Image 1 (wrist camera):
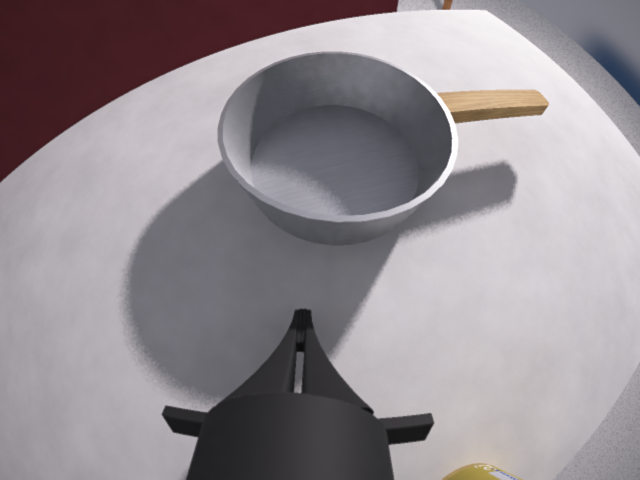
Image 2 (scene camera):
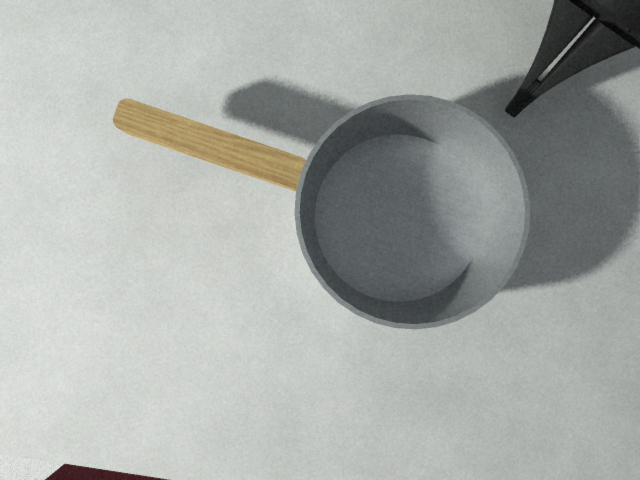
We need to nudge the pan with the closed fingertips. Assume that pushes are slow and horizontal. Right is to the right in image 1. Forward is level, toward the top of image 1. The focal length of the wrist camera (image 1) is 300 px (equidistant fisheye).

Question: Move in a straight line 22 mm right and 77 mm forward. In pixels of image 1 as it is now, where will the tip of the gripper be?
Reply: (336, 201)

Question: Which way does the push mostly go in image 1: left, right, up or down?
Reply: up

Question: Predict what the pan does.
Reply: It slides along with almost no turn.

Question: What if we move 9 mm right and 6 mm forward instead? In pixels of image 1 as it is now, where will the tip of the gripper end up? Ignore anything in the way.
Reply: (318, 304)
